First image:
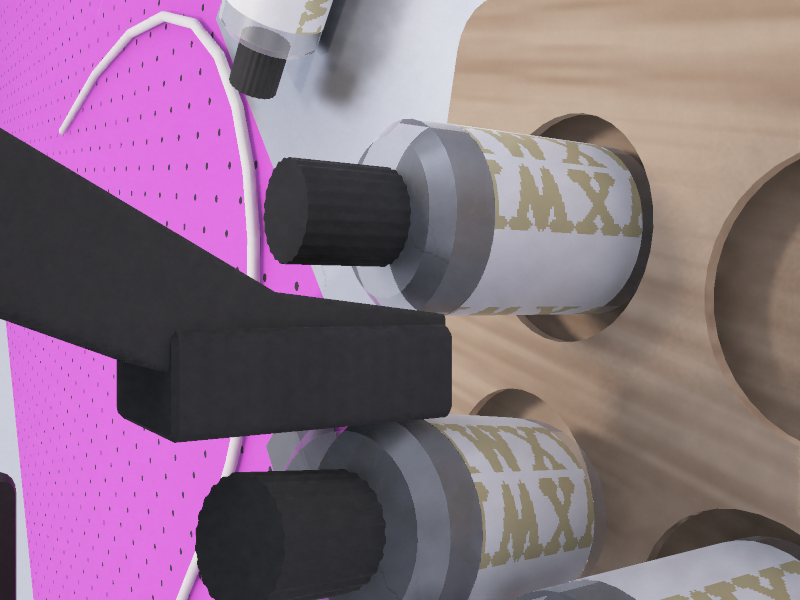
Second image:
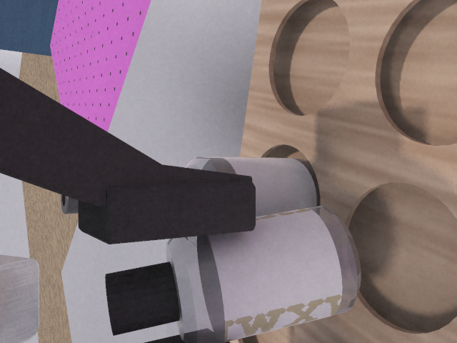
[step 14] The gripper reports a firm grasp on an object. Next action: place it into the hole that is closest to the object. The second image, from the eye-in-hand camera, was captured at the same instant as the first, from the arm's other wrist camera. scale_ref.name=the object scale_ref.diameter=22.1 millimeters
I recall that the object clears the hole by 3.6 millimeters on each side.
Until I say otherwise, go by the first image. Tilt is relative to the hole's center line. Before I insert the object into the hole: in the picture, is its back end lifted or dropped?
Lifted

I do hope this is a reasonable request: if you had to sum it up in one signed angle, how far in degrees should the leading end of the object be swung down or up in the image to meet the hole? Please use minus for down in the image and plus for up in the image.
+2°

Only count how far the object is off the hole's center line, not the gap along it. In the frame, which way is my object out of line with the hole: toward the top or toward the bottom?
bottom

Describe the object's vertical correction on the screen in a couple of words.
Move it up

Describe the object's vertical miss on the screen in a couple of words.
Too far down

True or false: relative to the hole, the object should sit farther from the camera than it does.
True

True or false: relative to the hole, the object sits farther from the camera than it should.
False

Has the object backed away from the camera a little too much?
No

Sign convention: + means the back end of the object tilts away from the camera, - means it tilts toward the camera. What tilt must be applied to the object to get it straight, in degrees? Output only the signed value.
+20

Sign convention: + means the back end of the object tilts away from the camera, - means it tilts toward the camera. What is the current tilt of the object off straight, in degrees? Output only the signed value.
-20
